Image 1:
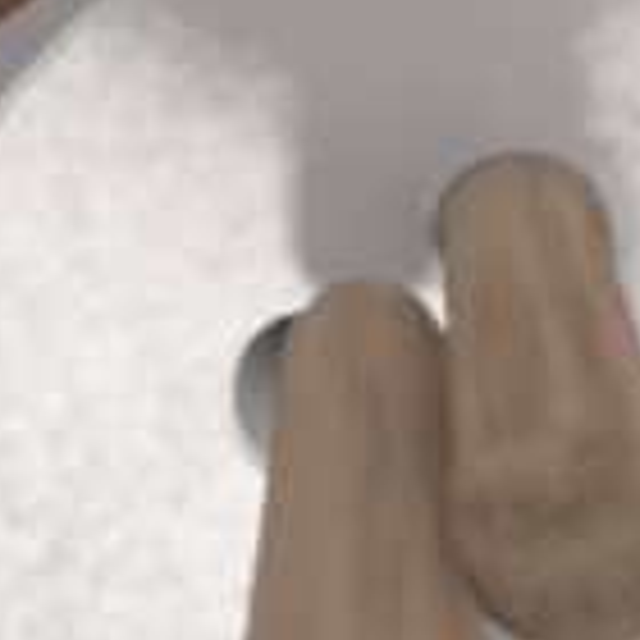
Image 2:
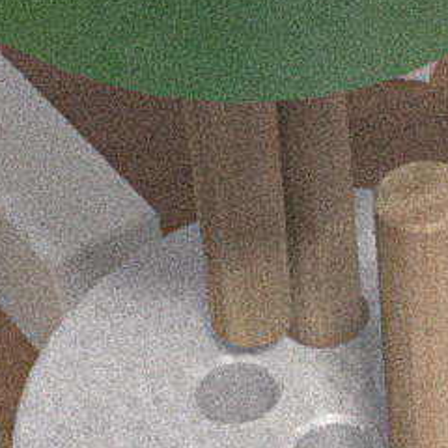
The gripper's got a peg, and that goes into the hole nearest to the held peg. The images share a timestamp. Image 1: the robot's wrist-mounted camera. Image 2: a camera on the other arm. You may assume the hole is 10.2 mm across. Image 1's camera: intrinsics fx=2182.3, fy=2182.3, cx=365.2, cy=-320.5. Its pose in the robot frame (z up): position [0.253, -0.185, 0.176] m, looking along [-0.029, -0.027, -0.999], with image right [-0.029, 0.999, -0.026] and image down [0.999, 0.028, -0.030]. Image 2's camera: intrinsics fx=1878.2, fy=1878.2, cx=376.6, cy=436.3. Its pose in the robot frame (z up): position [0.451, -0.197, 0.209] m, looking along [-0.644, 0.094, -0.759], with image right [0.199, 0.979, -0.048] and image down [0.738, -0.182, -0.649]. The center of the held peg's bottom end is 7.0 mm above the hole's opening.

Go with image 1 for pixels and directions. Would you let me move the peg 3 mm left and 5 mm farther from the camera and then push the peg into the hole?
Yes. It's already straight, so go ahead.
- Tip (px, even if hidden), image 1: [365, 360]
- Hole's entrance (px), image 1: [312, 395]
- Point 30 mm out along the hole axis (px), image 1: [281, 577]
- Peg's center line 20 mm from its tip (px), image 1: [365, 472]
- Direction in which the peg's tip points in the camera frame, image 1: [0.00, 0.03, 1.00]
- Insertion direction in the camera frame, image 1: [0.03, 0.03, 1.00]
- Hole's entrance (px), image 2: [235, 388]
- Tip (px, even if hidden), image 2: [252, 320]
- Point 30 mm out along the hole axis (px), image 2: [207, 207]
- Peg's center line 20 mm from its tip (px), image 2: [239, 197]
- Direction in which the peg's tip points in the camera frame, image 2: [0.02, 0.65, 0.76]
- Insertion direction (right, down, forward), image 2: [0.05, 0.65, 0.76]
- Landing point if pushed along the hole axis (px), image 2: [257, 359]
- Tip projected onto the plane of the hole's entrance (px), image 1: [368, 328]
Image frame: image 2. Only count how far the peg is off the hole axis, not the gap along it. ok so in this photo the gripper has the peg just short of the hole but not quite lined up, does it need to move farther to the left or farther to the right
farther to the left
